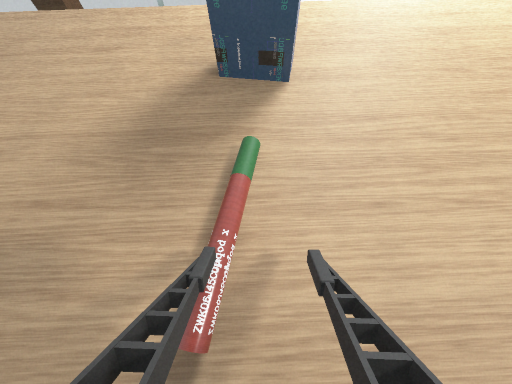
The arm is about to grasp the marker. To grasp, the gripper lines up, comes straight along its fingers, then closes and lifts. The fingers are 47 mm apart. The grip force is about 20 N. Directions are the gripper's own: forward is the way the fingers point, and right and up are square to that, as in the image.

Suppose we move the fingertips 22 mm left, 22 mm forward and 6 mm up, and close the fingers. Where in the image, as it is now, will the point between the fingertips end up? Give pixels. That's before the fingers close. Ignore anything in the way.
(226, 223)

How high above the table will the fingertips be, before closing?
13 mm

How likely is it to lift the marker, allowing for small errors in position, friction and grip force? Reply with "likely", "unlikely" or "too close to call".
too close to call

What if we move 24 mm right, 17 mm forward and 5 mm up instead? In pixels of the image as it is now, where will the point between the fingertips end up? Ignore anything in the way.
(301, 229)
